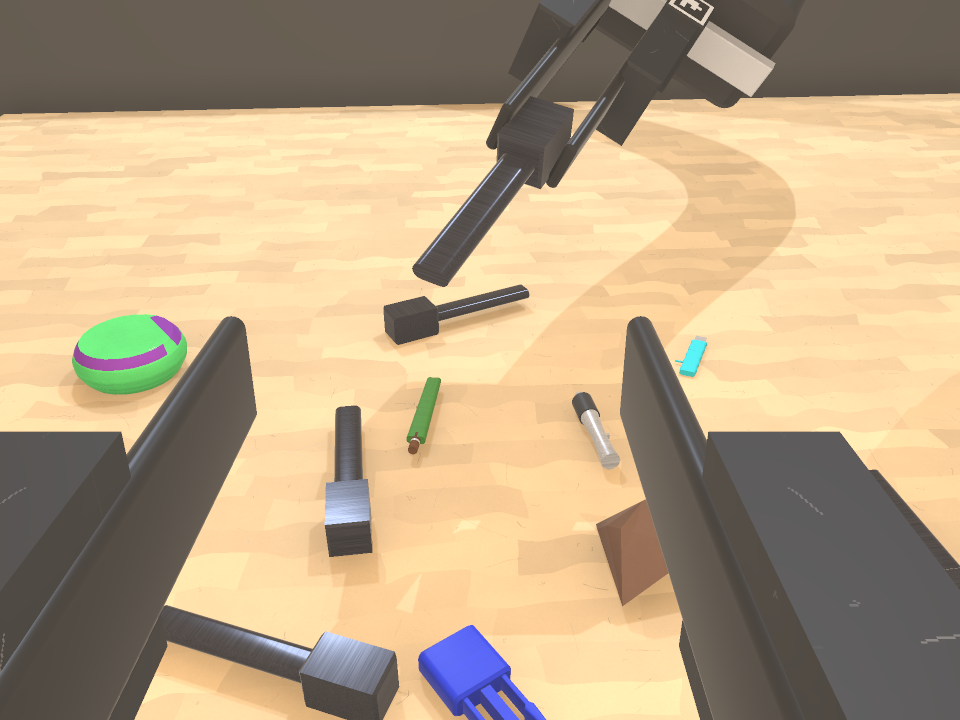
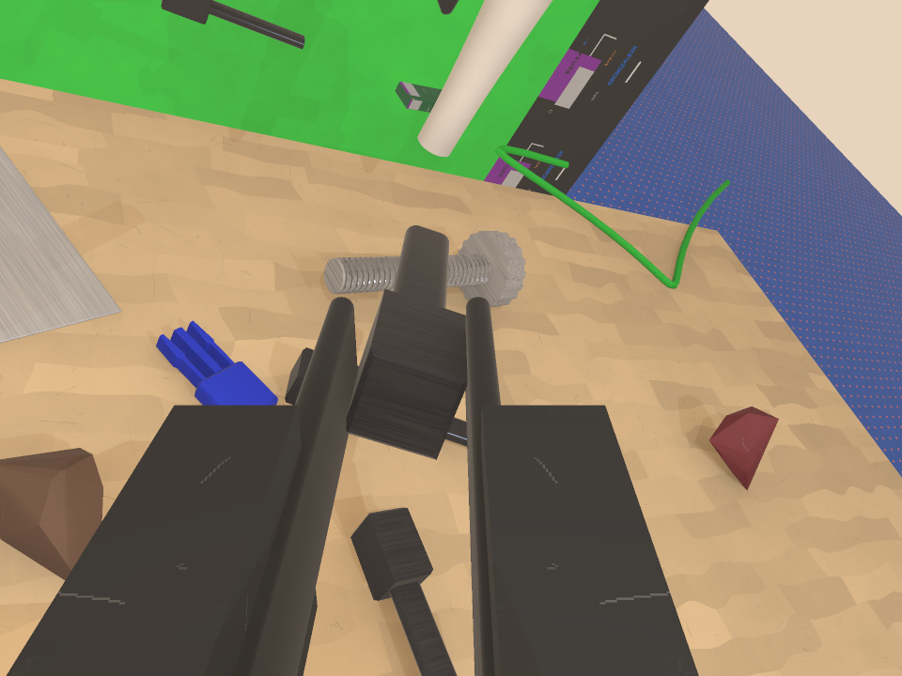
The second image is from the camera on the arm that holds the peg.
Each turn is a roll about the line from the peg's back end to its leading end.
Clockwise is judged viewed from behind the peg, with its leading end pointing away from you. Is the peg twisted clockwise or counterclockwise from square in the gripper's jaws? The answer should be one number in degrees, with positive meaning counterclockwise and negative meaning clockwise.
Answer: -19

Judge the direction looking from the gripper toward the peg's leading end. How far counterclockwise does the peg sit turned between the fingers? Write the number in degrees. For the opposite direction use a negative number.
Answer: -19

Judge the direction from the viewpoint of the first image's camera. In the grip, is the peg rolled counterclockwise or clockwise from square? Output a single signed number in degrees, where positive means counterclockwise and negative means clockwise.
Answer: 19

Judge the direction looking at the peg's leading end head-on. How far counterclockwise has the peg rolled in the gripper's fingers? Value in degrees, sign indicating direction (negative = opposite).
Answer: 19

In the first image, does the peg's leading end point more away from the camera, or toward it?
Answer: toward
